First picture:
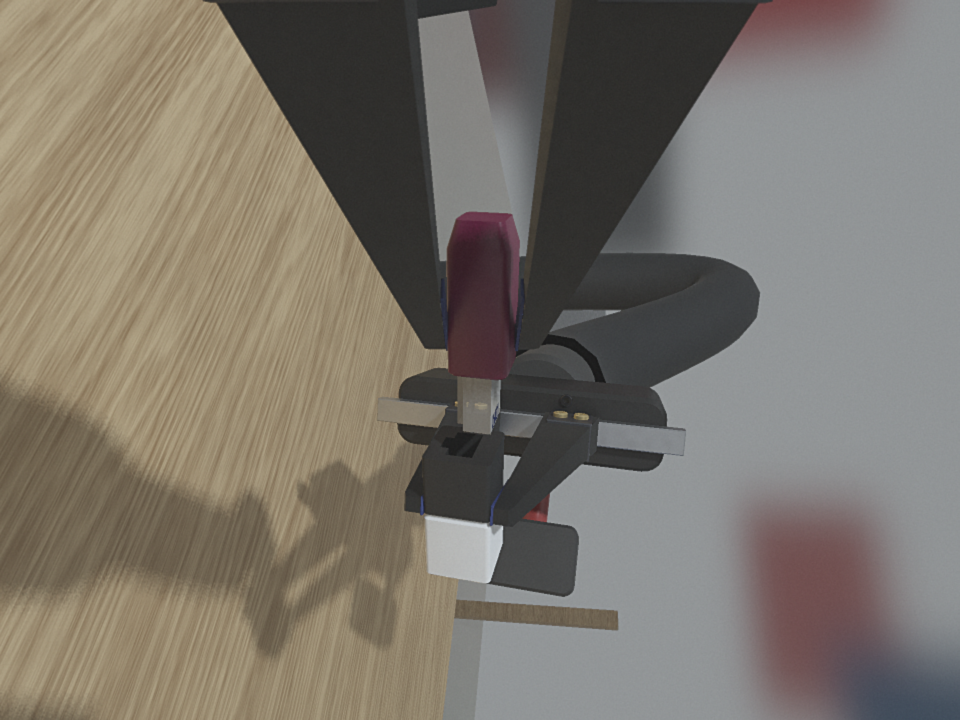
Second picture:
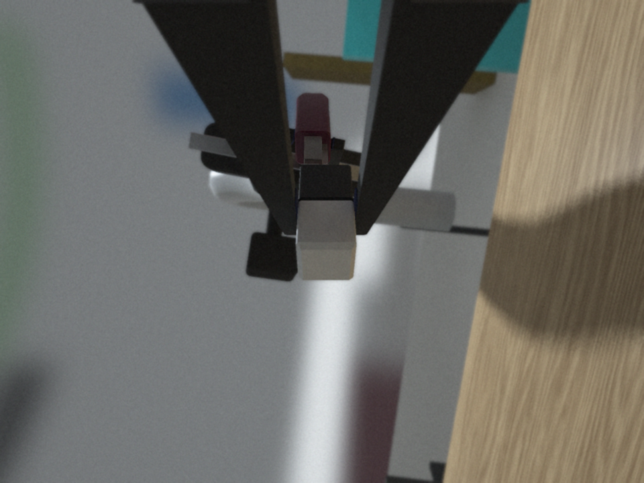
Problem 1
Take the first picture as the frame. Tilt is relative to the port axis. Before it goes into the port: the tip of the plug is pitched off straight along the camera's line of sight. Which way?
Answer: Away from the lens
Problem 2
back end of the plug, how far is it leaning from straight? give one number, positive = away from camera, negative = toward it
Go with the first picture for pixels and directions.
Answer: -2°
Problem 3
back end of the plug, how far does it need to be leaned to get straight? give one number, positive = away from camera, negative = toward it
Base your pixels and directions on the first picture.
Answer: +2°
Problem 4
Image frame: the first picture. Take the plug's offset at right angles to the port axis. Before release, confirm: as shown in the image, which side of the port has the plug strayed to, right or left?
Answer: Right
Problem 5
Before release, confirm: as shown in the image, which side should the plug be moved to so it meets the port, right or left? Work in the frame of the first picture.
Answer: Left
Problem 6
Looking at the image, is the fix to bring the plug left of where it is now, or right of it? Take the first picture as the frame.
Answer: The fix is to bring it left.
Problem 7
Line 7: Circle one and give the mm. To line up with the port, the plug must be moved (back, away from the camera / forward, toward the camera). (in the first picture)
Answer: Back, away from the camera, 1 mm
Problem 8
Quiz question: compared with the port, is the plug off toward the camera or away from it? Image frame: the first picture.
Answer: Toward it
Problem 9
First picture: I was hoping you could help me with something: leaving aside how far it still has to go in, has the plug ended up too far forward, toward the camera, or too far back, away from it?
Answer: forward
